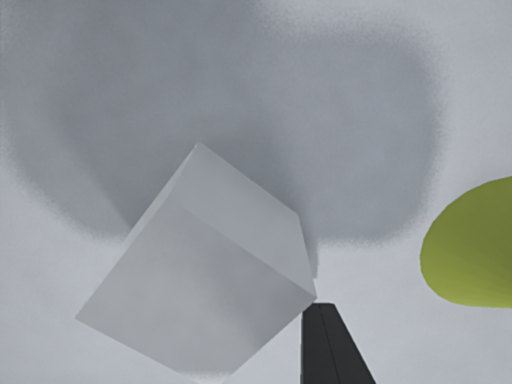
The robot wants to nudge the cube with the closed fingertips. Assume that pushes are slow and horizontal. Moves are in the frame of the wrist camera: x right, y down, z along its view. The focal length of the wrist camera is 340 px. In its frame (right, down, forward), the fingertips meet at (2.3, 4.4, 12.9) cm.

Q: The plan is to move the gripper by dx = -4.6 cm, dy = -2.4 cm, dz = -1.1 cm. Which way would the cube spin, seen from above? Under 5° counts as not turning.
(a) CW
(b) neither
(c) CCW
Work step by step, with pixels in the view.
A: The push goes from (316, 309) to (190, 252).
In the view, it goes mostly left.
The center of mass is at (205, 257). Projected to the push's height, it's at (208, 245).
The push's line passes below the center of mass.
Pushing left, below the center of mass, turns it clockwise.
Answer: a
